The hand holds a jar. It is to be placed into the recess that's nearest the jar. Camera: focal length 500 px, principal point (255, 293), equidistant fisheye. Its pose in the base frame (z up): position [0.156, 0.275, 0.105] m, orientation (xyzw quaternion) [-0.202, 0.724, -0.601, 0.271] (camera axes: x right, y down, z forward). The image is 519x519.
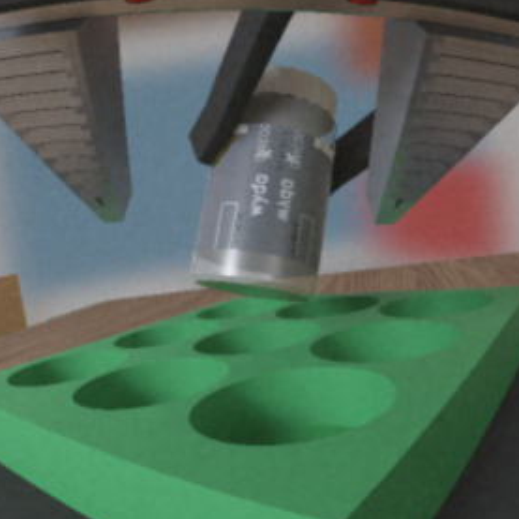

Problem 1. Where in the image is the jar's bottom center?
(251, 291)

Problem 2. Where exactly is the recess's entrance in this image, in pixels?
(256, 336)

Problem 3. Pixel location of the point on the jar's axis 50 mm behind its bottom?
(271, 170)

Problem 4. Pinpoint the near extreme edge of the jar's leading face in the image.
(255, 285)

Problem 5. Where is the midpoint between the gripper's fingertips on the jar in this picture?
(255, 174)

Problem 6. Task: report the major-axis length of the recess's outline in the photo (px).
129 px

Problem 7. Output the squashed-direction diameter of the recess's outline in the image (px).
28 px

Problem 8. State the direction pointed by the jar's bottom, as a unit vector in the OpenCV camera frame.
[-0.15, 0.98, -0.10]

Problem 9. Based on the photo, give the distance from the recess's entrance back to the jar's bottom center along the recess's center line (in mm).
18 mm

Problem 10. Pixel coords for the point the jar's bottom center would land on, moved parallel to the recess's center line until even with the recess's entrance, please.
(258, 336)

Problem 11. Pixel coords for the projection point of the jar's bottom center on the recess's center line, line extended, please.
(249, 291)

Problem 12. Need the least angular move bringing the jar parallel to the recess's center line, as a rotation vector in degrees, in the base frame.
[-21, 5, 0]

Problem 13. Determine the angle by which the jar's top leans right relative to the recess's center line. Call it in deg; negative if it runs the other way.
+18

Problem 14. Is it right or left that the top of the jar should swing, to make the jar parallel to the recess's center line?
Left

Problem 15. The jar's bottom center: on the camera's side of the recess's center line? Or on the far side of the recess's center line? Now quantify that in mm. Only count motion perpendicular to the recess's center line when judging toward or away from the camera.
Hard to tell from this view: somewhere between 12 mm to the camera's side and 3 mm to the far side. I'd look again from closer, or from another side.

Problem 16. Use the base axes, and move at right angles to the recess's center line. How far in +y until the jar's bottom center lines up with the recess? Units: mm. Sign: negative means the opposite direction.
0

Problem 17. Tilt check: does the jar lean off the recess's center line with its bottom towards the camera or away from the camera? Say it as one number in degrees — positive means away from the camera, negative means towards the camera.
-13

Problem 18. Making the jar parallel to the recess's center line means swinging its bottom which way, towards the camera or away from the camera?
Away

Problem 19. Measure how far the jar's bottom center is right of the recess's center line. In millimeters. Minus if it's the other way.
+1

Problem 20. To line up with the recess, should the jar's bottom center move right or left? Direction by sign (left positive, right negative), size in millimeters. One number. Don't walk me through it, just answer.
+1

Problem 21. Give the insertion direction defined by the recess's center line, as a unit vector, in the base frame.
[0.00, 0.00, -1.00]
